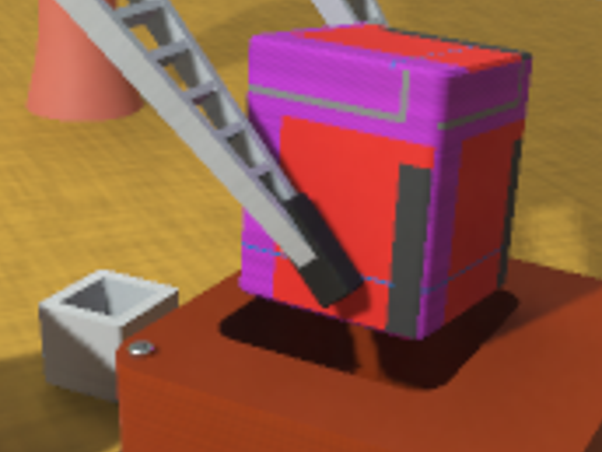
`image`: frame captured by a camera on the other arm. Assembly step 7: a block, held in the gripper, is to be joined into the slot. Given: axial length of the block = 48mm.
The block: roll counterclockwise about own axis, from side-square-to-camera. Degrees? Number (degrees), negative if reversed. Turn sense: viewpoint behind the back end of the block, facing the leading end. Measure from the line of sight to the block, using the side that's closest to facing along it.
-28.1

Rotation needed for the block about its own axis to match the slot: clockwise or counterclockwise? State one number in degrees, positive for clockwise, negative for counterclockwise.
-2.3

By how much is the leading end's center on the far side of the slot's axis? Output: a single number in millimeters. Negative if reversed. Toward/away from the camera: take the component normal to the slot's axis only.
+2

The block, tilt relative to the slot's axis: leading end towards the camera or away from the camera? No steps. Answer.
towards

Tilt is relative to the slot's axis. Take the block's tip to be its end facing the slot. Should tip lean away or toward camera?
away
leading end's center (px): [378, 287]
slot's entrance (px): [376, 312]
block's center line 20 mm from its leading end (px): [386, 189]
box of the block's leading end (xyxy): [240, 243, 504, 342]
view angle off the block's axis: 69.4°
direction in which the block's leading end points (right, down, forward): [-0.11, 0.94, 0.32]
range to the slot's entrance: 21.7 cm
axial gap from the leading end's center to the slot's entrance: 5 mm
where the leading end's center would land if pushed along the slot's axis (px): [377, 309]
